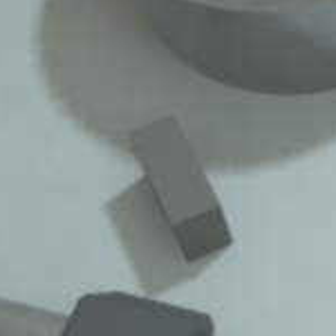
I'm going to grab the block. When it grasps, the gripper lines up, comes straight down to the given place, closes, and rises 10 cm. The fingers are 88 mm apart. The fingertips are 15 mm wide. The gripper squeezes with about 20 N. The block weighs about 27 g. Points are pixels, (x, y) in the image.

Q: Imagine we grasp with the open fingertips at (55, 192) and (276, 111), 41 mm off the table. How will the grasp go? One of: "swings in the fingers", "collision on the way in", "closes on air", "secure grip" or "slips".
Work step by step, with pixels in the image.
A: Way in: clear.
Between the pads: nothing. They close 10 mm short of it.
Answer: closes on air
